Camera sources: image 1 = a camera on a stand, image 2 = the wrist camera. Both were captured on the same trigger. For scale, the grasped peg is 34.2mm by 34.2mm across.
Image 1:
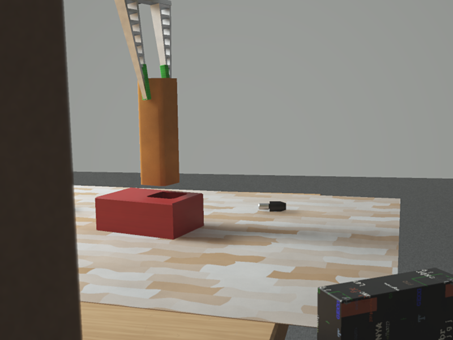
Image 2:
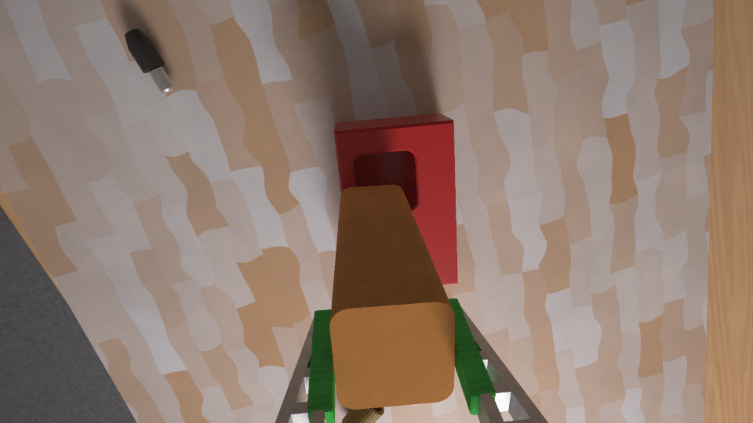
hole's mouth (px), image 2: [386, 183]
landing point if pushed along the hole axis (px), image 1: [160, 192]
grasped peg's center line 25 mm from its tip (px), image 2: [375, 233]
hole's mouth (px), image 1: [167, 195]
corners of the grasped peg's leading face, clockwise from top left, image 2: [339, 188], [403, 183], [405, 242], [344, 246]
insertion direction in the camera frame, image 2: [-0.07, -0.32, 0.94]
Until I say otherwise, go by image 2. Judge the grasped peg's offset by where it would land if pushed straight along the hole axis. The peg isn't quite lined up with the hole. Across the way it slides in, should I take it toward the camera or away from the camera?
toward
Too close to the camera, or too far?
Too far.
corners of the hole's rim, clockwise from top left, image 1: [145, 196], [162, 191], [188, 193], [172, 198]
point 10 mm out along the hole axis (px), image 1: [167, 186]
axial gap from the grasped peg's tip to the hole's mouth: 10.8 mm
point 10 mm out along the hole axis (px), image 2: [387, 188]
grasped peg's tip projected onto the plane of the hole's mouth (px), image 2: [372, 209]
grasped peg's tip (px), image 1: [160, 183]
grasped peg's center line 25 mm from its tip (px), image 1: [159, 161]
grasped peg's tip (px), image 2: [373, 216]
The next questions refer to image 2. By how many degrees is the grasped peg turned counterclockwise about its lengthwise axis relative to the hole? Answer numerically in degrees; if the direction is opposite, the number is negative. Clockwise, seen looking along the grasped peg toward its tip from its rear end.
-2
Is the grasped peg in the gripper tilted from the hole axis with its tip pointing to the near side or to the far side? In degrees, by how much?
0 degrees
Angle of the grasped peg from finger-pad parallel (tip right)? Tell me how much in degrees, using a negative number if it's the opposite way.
1
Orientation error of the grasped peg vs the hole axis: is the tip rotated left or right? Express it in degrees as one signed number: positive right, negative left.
1
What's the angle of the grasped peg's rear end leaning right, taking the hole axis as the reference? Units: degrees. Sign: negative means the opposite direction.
-1
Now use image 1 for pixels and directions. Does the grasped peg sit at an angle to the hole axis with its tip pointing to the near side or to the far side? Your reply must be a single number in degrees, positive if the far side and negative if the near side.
-1
